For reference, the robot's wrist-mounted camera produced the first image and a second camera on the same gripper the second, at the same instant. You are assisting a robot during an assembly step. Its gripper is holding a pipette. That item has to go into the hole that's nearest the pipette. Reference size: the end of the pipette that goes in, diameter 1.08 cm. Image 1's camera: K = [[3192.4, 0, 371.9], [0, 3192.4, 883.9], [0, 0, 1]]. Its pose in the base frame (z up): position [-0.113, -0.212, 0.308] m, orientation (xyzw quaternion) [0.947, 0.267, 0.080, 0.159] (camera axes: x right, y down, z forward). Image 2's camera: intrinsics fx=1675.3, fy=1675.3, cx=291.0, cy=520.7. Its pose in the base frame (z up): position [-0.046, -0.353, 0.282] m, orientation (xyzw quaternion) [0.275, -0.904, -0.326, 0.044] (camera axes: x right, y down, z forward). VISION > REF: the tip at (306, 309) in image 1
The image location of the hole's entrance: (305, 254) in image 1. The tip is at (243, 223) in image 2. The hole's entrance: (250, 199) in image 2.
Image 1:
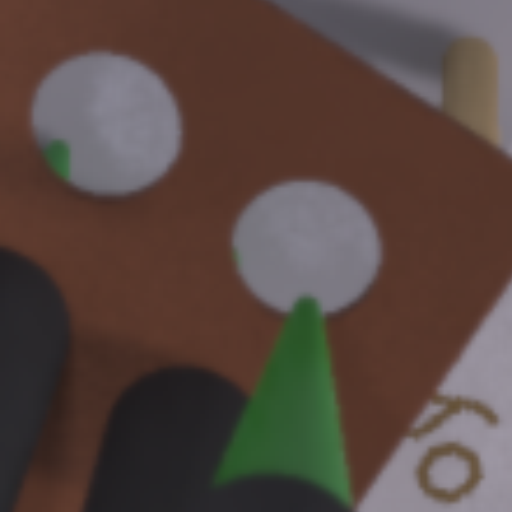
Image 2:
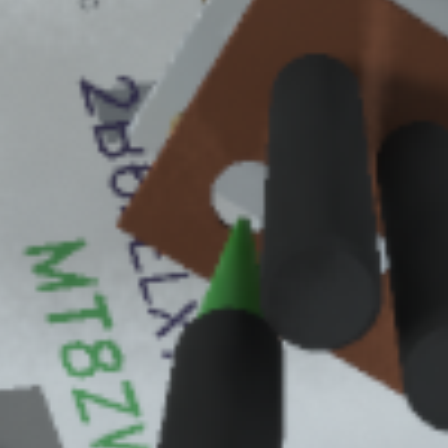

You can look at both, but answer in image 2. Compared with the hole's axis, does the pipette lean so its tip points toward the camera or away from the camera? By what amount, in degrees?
0°
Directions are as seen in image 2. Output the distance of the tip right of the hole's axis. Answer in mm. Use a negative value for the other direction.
-0.7
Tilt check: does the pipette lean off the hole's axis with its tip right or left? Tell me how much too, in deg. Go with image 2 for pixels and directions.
0°
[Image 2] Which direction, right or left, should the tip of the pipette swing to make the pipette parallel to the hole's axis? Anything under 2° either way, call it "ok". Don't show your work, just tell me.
ok
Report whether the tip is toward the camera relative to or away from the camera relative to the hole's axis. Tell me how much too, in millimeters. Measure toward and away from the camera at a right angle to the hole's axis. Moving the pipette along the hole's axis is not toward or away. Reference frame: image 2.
0.4 mm toward
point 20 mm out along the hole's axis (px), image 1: (292, 340)
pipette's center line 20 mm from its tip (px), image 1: (293, 405)
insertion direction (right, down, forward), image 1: [0.03, -0.48, 0.88]
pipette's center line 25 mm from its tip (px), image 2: (236, 287)
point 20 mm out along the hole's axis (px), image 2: (246, 246)
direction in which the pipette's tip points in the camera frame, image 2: [0.01, -0.48, 0.88]
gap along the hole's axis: 11.9 mm
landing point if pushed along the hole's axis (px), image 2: (245, 196)
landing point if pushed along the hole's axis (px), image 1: (313, 260)
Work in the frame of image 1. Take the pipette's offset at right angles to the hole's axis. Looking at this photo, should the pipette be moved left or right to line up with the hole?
It should be moved left.
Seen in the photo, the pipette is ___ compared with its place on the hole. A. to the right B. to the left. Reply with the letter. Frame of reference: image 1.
A
